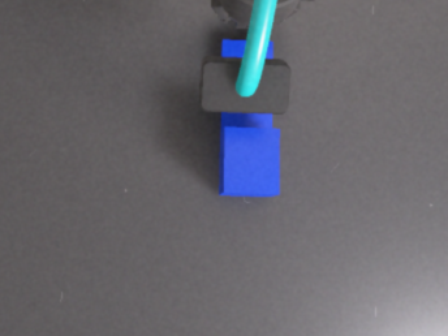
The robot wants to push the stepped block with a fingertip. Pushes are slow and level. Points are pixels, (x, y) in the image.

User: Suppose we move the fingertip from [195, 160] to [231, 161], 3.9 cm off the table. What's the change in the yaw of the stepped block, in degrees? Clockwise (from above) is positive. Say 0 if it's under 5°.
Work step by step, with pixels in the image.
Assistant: In the image, it goes mostly right.
The center of mass is at [247, 141]. Projected to the push's height, it's at [250, 138].
The push's line passes below the center of mass.
Pushing right, below the center of mass, turns it counterclockwise.
Answer: -11
